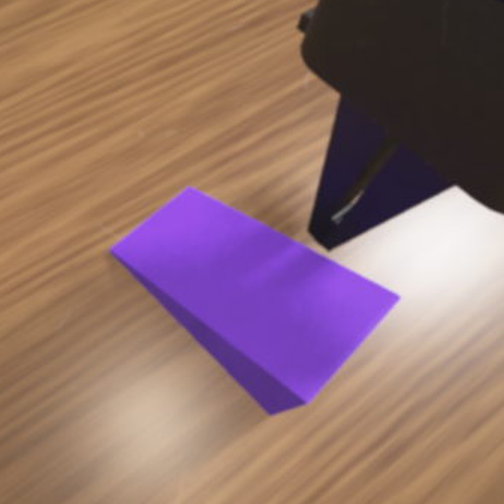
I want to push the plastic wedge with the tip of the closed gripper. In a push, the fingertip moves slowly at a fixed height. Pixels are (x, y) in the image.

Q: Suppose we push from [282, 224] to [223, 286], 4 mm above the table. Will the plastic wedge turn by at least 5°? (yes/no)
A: yes
